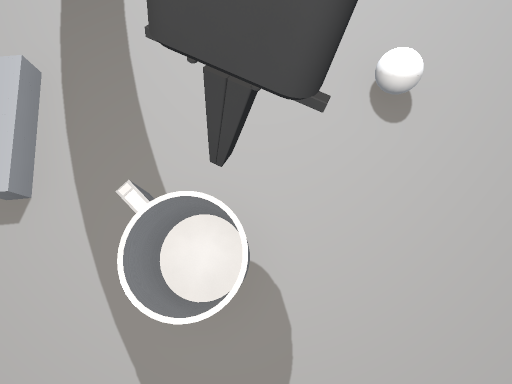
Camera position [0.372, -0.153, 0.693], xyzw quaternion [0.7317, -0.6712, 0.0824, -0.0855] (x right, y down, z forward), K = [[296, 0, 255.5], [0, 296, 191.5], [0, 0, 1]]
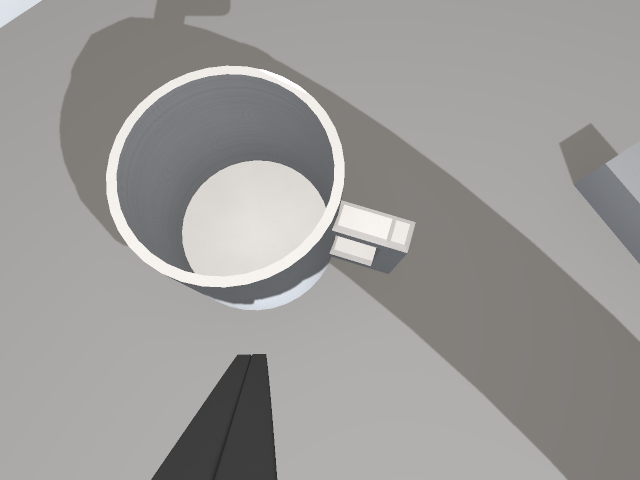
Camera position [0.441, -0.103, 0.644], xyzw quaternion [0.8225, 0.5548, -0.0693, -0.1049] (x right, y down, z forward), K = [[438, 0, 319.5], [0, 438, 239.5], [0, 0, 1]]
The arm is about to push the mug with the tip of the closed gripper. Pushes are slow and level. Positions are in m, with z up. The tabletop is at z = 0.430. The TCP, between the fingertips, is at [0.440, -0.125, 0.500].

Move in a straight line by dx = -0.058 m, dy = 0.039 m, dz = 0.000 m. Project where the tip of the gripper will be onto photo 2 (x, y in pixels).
[300, 173]

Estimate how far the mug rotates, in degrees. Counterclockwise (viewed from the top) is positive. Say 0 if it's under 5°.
29

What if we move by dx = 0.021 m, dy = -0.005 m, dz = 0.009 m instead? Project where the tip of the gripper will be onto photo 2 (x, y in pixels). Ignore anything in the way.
[256, 456]
